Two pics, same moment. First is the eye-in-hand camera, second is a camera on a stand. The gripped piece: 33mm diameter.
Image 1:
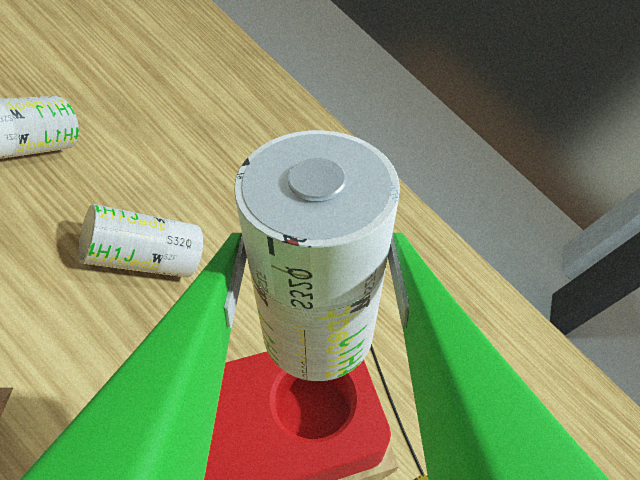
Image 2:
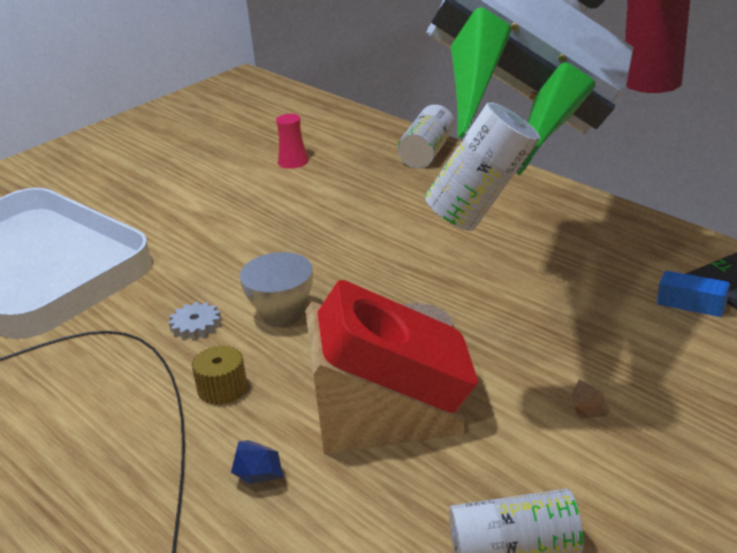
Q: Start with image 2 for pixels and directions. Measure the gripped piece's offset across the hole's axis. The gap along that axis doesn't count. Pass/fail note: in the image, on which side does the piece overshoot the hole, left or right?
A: Left

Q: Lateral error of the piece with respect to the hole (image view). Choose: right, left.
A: Left

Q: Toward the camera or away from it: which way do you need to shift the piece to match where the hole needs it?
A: Toward

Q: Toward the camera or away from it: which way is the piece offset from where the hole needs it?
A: Away

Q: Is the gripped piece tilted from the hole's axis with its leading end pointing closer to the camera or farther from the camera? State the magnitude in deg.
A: 0 degrees
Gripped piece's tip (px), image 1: x=317, y=328
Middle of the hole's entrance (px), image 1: x=313, y=397
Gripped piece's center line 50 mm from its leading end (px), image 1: x=317, y=217
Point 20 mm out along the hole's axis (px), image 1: x=312, y=378
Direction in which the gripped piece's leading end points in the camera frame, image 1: [0.00, 0.63, 0.78]
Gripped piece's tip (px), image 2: x=450, y=212
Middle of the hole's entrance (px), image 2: x=381, y=320
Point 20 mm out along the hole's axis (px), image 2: x=399, y=294
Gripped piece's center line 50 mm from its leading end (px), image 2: x=501, y=137
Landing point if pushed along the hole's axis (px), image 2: x=379, y=313
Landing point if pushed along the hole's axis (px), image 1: x=318, y=413

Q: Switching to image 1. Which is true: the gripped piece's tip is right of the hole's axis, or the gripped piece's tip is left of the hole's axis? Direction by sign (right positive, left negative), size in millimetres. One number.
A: 2

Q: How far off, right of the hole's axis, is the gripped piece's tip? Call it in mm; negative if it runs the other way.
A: 2

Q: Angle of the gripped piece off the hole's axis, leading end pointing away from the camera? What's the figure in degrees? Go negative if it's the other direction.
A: 0

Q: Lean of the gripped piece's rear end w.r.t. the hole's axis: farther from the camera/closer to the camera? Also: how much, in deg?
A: 0 degrees
